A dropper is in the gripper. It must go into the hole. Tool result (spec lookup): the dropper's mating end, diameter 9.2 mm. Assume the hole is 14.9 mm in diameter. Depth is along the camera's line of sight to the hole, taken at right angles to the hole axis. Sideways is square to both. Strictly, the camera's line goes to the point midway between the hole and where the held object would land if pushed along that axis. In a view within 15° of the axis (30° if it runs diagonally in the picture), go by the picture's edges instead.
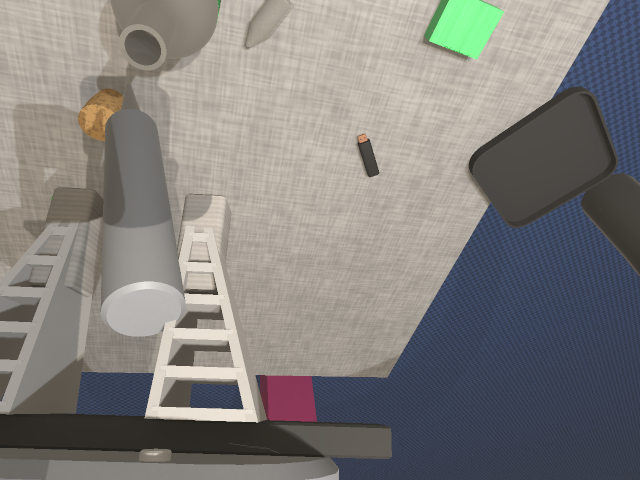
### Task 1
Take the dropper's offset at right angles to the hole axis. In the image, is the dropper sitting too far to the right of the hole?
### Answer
Yes
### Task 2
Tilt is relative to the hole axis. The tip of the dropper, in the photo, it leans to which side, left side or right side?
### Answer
left
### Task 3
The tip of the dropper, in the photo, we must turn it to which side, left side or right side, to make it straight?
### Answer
right
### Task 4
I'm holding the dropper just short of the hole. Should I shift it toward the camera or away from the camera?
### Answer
I should shift it toward the camera.
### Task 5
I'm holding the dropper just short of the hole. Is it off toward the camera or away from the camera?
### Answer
It's off away from the camera.
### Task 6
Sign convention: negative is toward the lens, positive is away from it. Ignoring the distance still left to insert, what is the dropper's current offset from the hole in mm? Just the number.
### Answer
3
